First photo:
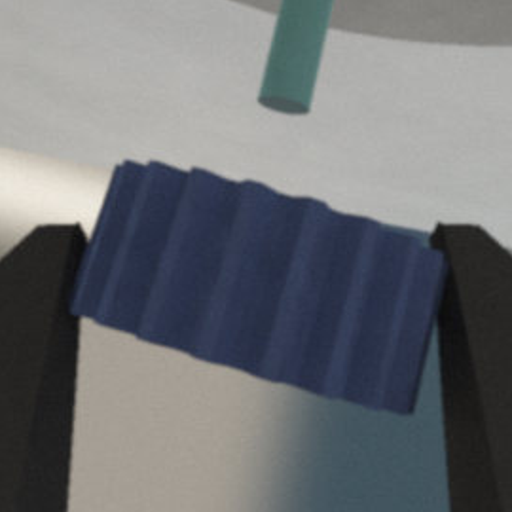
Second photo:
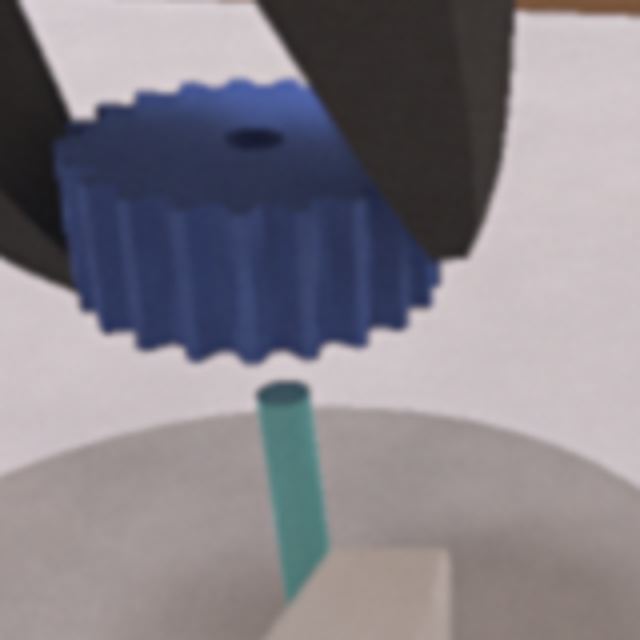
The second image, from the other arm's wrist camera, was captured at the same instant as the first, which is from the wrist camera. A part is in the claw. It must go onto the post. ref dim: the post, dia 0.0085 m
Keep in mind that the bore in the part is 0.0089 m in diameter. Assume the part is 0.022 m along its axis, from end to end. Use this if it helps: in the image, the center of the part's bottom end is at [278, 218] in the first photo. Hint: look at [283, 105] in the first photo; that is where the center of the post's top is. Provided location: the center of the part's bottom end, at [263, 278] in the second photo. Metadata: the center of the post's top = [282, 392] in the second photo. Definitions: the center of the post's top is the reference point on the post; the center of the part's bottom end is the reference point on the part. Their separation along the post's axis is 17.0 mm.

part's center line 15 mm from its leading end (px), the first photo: [251, 311]
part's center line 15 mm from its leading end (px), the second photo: [256, 185]
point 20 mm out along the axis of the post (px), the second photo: [266, 274]
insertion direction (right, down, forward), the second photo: [-0.01, 0.85, 0.52]
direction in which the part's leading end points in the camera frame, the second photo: [-0.07, 0.84, 0.53]
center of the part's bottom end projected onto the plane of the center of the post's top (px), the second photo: [277, 377]
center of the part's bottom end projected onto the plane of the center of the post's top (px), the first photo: [301, 117]

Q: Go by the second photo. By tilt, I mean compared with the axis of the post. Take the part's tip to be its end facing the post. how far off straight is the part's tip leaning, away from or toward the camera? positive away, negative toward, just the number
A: +1.7°

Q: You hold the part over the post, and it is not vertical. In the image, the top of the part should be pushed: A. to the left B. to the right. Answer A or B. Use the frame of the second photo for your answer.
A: A

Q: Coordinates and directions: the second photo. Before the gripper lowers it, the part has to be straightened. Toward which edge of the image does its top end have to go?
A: Left

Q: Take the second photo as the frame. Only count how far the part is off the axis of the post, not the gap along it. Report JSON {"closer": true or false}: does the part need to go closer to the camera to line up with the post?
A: {"closer": true}

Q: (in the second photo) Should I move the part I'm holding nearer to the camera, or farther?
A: I should move it nearer.
